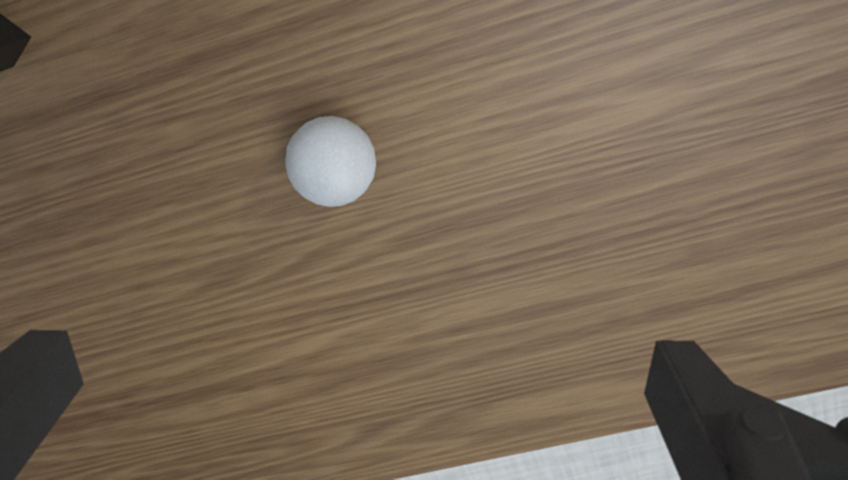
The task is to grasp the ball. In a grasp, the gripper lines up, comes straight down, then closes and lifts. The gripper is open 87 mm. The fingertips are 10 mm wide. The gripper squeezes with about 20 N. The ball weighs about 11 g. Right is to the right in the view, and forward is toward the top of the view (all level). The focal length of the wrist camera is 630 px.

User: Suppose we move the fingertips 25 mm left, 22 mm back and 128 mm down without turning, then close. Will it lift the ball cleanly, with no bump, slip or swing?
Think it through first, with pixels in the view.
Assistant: Open fingertips: [204, 173] and [454, 177]
Their height above the table: 29 mm
Way in: clear.
The fingers overlap it by 3 mm from their tips.
They meet a corner or a slope.
That's too steep for friction to hold.
Answer: No

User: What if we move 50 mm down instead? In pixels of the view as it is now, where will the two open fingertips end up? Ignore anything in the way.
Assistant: [189, 213] and [580, 219]

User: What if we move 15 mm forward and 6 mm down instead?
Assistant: [68, 252] and [655, 261]

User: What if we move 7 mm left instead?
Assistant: [29, 357] and [601, 367]

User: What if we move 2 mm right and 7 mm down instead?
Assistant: [111, 331] and [651, 340]

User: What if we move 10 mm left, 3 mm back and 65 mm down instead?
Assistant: [169, 198] and [525, 203]

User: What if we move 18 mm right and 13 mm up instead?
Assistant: [161, 422] and [818, 434]

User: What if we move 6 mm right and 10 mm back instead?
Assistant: [132, 406] and [679, 416]
